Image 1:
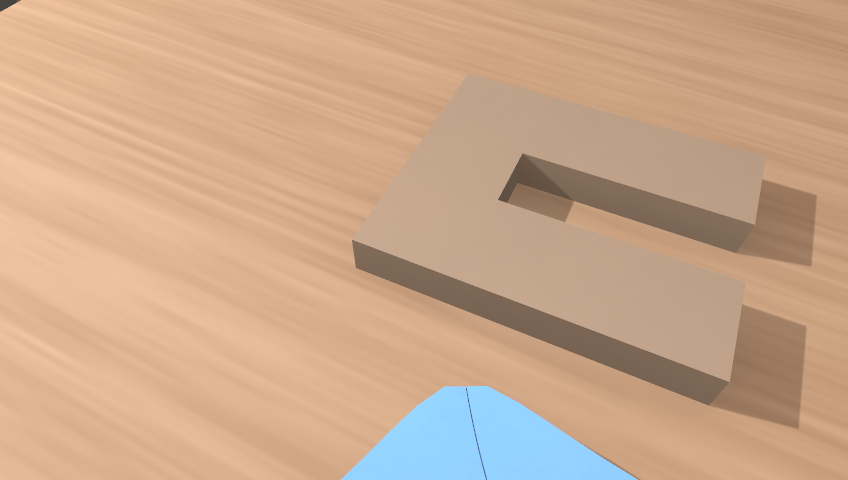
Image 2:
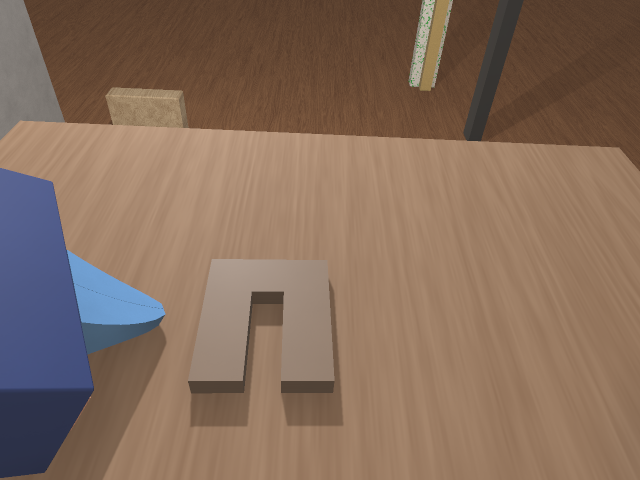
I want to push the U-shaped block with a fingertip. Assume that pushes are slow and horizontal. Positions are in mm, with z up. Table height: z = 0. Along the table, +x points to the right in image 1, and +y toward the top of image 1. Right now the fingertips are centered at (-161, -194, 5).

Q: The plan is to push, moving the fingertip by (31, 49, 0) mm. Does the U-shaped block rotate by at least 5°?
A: Yes.
